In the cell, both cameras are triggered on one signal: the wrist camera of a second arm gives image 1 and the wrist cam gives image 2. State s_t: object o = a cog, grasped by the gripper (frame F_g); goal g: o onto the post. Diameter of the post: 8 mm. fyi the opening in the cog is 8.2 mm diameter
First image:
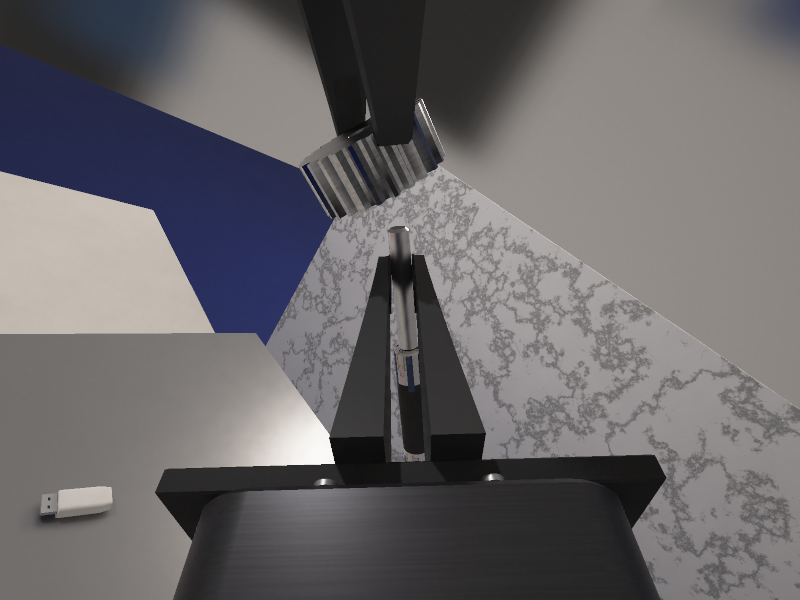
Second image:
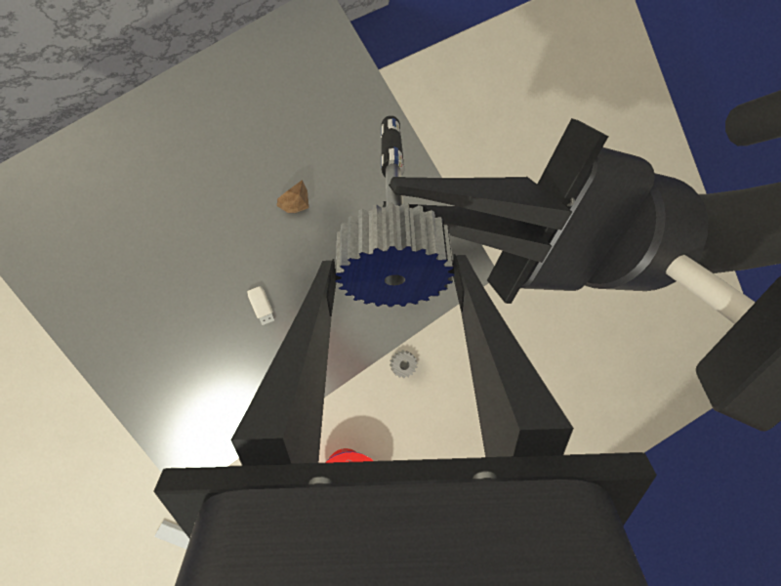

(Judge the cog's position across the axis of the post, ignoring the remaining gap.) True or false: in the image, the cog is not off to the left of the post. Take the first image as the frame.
False

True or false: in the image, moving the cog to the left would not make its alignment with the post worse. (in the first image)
False
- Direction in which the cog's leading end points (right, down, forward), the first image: [0.44, 0.78, 0.45]

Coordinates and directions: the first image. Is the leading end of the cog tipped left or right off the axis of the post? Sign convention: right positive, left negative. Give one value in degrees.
21
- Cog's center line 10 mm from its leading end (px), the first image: [371, 157]
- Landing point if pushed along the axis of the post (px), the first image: [389, 228]
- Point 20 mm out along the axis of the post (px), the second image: [396, 238]
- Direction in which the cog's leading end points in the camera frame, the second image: [-0.03, -0.88, 0.48]
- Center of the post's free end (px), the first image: [398, 227]

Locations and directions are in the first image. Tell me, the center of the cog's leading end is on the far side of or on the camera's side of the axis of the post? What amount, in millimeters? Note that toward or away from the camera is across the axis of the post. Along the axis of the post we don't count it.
0.5 mm to the far side
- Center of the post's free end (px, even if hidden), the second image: [395, 214]

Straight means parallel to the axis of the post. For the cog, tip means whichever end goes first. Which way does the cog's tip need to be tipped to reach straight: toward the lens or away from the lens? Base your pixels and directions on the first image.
Toward the lens, by 8°.

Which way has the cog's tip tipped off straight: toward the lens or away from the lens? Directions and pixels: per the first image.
Away from the lens, by 8°.
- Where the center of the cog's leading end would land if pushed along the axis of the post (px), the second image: [392, 221]
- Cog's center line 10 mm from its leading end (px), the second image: [393, 260]
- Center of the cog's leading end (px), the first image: [384, 183]
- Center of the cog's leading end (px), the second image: [393, 240]
